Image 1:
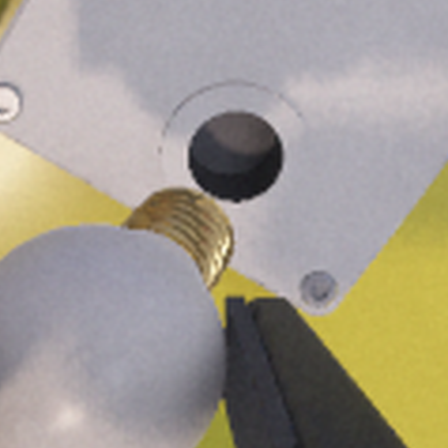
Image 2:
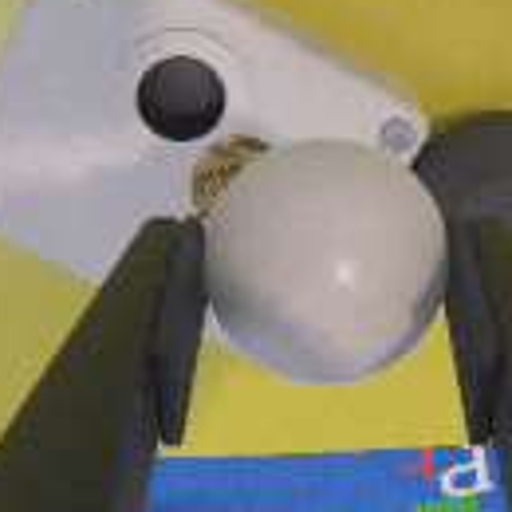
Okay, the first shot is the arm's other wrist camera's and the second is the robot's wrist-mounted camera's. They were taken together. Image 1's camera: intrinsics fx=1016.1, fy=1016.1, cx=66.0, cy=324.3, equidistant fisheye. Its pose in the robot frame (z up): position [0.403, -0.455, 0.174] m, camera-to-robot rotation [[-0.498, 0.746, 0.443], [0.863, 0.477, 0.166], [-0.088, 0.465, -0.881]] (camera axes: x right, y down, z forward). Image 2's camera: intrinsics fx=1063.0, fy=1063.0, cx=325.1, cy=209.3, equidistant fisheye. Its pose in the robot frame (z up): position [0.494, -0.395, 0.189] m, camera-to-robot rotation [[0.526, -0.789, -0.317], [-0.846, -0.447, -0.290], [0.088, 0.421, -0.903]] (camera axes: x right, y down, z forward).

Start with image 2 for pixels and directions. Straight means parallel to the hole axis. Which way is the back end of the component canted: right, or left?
It's canted right.
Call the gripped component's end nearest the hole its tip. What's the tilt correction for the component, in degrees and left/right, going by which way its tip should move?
19° right
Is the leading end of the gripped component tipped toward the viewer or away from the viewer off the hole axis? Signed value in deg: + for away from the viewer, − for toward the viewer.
6
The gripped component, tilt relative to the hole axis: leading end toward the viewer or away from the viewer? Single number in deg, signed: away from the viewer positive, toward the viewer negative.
6
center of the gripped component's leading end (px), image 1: [185, 233]
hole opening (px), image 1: [235, 157]
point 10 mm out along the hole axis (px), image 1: [240, 178]
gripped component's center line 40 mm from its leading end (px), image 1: [55, 408]
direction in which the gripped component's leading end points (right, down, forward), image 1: [0.41, -0.50, 0.77]
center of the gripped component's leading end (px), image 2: [234, 180]
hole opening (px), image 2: [181, 99]
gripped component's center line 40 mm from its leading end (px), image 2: [360, 291]
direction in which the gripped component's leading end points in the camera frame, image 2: [-0.41, -0.32, 0.85]
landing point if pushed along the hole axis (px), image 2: [233, 101]
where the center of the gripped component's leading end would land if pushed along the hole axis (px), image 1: [180, 152]
